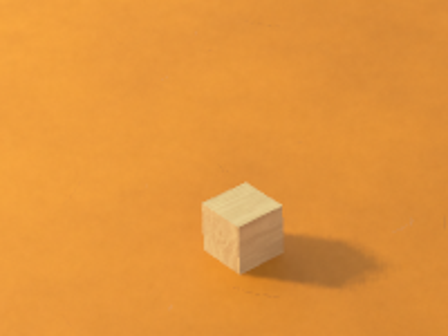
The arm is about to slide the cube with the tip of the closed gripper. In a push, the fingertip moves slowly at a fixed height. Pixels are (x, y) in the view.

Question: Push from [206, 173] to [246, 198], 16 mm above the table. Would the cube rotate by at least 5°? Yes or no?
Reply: Yes
